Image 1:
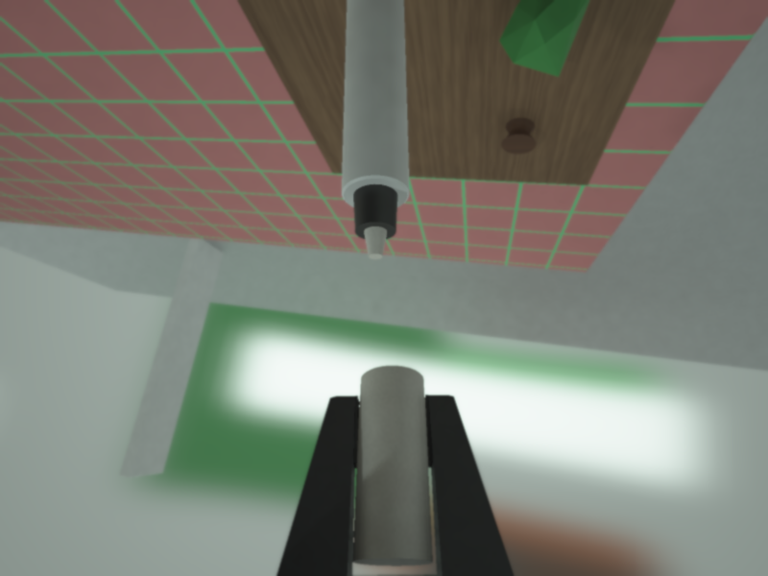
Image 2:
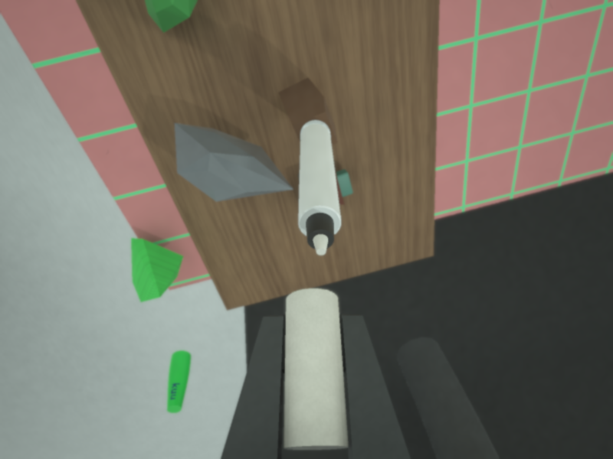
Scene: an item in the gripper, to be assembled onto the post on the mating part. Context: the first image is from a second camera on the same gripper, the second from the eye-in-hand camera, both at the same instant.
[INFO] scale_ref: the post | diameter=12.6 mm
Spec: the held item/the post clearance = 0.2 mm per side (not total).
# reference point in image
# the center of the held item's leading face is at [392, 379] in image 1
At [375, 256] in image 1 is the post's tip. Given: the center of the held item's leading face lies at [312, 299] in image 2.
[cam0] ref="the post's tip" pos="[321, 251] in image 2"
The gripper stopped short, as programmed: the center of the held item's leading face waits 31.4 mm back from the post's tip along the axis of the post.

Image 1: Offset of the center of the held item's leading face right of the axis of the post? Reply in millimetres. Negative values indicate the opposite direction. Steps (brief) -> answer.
Leading end at [392, 379], post at [375, 256]
Gap along the axis ≈ 31.4 mm
Pushed straight on, it lands at [390, 267]
Its miss has a component of 15.1 px right
Scale that way ≈ 3.61 px/mm
Offset = 15.1 / 3.61 = 4.2 mm
Answer: 4.2

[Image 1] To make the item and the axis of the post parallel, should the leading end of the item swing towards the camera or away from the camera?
Towards

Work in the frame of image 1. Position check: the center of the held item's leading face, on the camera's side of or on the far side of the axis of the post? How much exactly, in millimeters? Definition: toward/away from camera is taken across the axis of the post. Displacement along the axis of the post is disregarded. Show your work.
Image 1: leading end at [392, 379], post at [375, 256]
Image 2: leading end at [312, 299], post at [321, 251]
Let g be the gap along the axis, d the offset away from image 1's camera, and s the offset to the right in image 1
s ≈ 4.2 mm
In image 1 it looks 32.0 mm out along the axis: 0.92 g + 0.4 d - 0.01 s = 32.0
In image 2 it looks 15.1 mm out along the axis: 0.67 g - 0.74 d - 0.04 s = 15.1
Solving: g = 31.4 mm, d = 7.8 mm
Answer: 7.8 mm to the far side
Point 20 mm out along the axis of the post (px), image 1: [375, 329]
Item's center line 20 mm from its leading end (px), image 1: [392, 457]
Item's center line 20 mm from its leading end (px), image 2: [313, 363]
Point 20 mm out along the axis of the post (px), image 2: [323, 289]
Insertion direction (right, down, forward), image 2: [0.00, -0.63, 0.78]
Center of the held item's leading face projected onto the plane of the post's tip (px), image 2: [310, 236]
